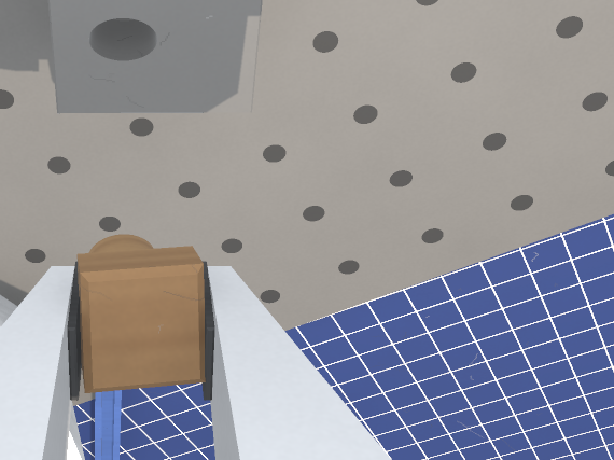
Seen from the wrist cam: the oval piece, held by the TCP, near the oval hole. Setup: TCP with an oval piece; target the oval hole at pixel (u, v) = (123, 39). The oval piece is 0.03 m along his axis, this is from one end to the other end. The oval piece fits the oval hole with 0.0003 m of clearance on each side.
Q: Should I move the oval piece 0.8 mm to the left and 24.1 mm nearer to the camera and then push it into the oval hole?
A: Not yet. Swing the oval piece's rear end 6 degrees to the left and 31 degrees further from the camera, pivoting on its tip. Then make that move, and push it straight in.
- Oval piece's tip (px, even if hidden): [121, 258]
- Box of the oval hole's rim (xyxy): [89, 18, 156, 60]
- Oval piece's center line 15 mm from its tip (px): [132, 290]
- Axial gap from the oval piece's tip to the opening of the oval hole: 27.5 mm
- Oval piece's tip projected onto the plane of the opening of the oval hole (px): [124, 147]
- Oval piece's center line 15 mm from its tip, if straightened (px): [119, 336]
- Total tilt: 31 degrees
